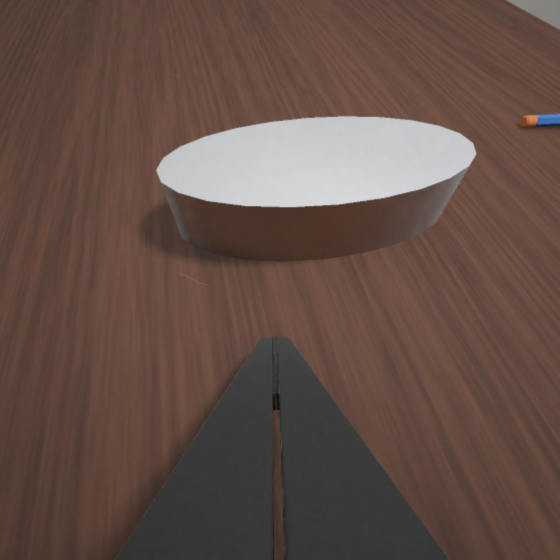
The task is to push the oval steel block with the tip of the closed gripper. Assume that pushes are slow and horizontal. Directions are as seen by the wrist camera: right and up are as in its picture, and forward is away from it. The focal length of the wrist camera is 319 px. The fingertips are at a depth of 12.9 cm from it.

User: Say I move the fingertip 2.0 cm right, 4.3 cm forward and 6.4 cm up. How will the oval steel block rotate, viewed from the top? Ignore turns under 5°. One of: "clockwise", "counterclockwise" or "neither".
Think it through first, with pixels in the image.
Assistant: The push goes from (274, 343) to (313, 208).
In the image, it goes mostly up.
The center of mass is at (317, 187). Projected to the push's height, it's at (316, 194).
The push's line passes through the center of mass.
Pushing up, through the center of mass, slides it with almost no turn.
Answer: neither

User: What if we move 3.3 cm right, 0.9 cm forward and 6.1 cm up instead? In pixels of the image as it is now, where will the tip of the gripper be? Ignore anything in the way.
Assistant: (352, 196)
